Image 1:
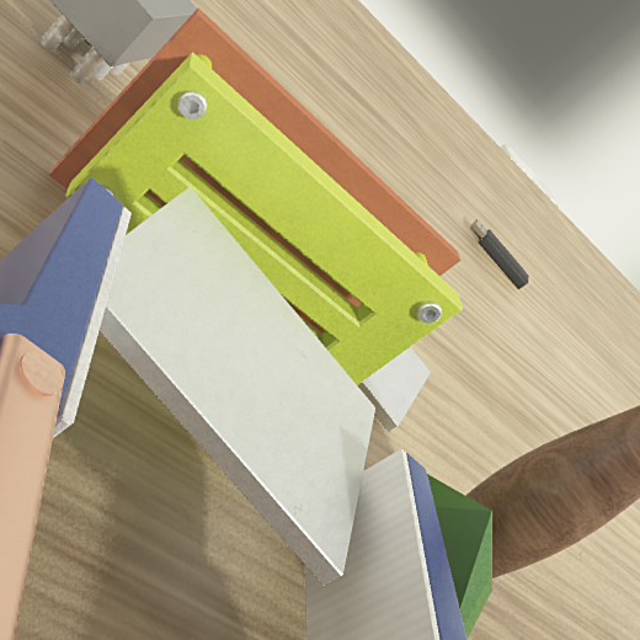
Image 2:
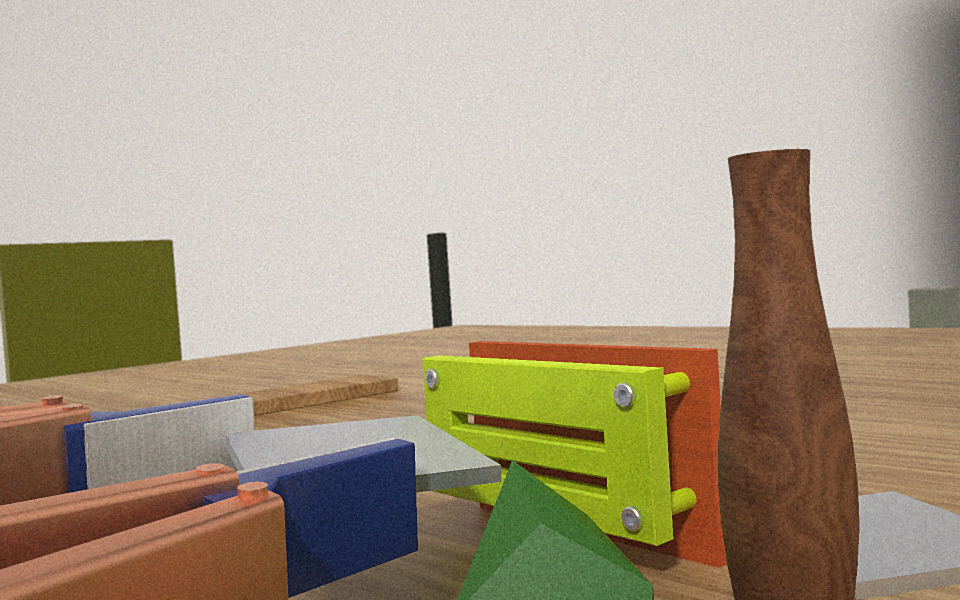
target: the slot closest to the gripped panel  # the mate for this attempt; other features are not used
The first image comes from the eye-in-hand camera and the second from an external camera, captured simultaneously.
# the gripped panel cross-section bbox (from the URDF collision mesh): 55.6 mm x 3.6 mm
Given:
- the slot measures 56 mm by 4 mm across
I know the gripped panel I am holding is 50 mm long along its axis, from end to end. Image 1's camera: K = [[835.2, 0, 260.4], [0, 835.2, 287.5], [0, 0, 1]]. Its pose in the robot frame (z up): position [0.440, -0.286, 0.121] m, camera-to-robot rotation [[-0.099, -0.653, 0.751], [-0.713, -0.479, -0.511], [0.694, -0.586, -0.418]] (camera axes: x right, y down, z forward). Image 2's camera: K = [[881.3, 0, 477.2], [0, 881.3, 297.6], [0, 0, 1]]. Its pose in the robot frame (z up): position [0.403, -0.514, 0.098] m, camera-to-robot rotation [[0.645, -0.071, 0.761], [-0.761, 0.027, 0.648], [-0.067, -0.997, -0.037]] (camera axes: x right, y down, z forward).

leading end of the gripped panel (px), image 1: [278, 304]
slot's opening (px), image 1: [277, 245]
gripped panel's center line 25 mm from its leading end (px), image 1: [247, 358]
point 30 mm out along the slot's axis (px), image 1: [278, 332]
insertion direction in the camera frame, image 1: [0.01, -0.57, 0.82]
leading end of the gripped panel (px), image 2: [455, 444]
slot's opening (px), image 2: [519, 429]
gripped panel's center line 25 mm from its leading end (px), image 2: [353, 455]
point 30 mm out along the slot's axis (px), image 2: [426, 451]
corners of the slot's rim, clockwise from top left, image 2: [449, 412], [602, 432], [603, 449], [450, 426]
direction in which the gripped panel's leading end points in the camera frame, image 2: [0.93, -0.04, 0.38]
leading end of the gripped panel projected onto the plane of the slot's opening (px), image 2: [519, 429]
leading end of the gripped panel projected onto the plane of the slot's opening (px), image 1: [277, 245]
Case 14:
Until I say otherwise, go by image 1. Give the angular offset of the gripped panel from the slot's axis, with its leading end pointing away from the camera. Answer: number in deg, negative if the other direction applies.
15
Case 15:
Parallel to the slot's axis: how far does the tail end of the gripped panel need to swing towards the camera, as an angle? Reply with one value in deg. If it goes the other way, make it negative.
-15
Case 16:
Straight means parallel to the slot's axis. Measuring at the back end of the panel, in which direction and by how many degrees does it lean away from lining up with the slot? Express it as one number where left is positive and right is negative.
+12°
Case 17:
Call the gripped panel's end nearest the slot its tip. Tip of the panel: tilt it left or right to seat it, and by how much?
Left by 12°
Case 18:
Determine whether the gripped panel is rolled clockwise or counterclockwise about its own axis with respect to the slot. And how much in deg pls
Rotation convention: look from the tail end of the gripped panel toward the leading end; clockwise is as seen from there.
4 degrees clockwise
